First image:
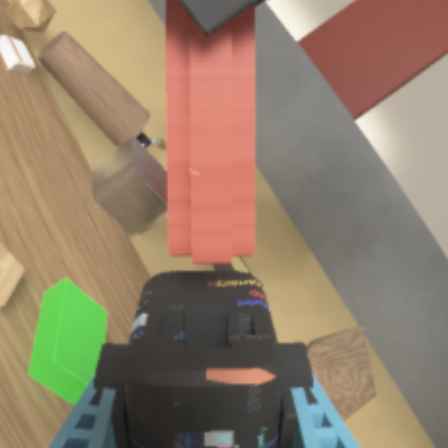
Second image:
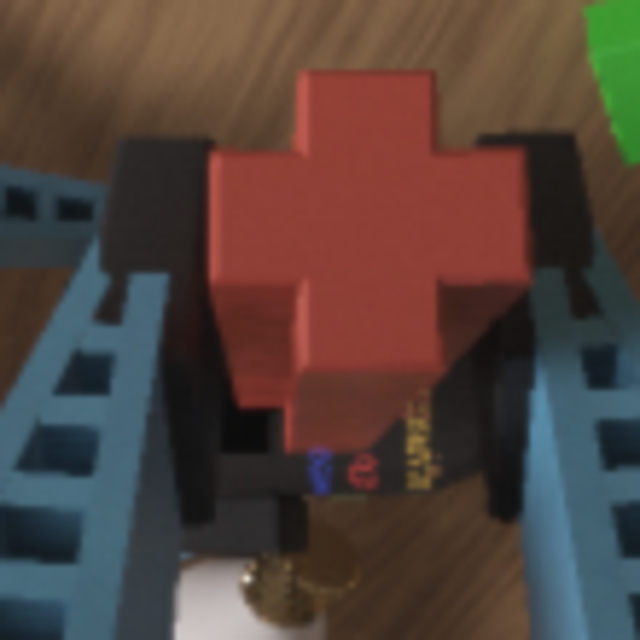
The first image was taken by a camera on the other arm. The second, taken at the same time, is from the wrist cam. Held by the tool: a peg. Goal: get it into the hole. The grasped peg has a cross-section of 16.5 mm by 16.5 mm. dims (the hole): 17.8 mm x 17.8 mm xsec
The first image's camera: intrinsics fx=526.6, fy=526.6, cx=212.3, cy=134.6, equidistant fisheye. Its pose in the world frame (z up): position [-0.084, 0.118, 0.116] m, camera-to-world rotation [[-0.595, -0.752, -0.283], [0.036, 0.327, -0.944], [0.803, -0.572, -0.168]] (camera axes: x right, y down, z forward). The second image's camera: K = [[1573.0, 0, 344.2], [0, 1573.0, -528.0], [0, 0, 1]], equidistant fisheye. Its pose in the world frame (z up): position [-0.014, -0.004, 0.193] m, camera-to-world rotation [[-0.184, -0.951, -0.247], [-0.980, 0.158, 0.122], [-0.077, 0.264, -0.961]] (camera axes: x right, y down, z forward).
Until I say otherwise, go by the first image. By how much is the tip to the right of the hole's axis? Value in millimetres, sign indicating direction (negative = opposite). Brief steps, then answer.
Tip at (211, 250), hole at (206, 324)
Gap along the axis ≈ 11.3 mm
Pushed straight in, it lands at (211, 301)
Its miss has a component of 5.6 px to the right
Scale that way ≈ 5.09 px/mm
Offset = 5.6 / 5.09 = 1.1 mm
Answer: +1.1
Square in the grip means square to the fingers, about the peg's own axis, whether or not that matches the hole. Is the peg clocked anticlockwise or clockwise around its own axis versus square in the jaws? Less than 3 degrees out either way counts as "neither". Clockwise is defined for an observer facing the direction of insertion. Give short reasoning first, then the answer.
Across its tip, its midline runs from (172, 250) to (250, 250)
Square in the fingers, that would run from (172, 250) to (250, 250)
So it's rolled about 0°
Answer: neither
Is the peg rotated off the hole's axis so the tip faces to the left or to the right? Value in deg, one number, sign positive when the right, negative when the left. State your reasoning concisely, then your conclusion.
Tip at (211, 250)
30 mm back along its center line: (210, 99)
If it were straight, that would be at (211, 99)
The difference has a component of 0.5 px to the left
At about 5.28 px/mm, that's 0.5 / 5.28 = 0.1 mm
Its tail end leans asin(0.1 / 30) = 0° that way
Answer: 0
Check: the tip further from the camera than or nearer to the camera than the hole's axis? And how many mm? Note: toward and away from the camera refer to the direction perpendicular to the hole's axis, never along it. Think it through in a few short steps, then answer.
Tip at (211, 250), hole at (206, 324)
Gap along the axis ≈ 11.3 mm
Pushed straight in, it lands at (211, 301)
Its miss has a component of 22.7 px further from the camera
Scale that way ≈ 2.26 px/mm
Offset = 22.7 / 2.26 = 10.0 mm
Answer: 10.0 mm further
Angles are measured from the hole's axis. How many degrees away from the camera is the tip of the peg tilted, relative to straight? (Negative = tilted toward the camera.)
-2°
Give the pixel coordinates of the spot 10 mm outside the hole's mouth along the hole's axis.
(206, 276)
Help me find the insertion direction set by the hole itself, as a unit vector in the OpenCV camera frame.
[0.00, 0.99, 0.13]
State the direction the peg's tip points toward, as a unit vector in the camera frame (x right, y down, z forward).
[0.01, 1.00, 0.10]
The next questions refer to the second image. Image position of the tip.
(323, 371)
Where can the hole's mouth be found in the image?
(228, 372)
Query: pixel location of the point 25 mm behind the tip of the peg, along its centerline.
(333, 342)
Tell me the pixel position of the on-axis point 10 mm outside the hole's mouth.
(221, 362)
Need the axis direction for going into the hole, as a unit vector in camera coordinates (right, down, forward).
[0.00, 0.62, 0.78]
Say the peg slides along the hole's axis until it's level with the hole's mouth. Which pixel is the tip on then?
(324, 382)
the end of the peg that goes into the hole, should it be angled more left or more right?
right
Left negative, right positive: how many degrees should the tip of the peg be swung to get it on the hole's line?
2°
